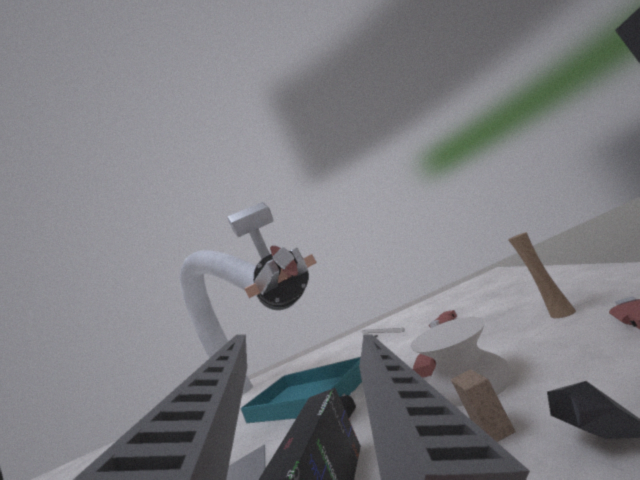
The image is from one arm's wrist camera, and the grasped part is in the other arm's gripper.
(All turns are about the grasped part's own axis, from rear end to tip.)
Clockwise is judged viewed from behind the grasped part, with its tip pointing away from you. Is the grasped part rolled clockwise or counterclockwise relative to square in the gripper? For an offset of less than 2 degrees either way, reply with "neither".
Clockwise
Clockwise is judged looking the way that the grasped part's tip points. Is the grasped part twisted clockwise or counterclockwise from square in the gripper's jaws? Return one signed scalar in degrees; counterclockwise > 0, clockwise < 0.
-17.3
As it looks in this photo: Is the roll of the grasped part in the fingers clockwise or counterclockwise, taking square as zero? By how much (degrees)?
Counterclockwise, 17.3 degrees
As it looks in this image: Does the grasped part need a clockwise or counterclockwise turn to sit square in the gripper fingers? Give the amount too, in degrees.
Clockwise, 17.3 degrees
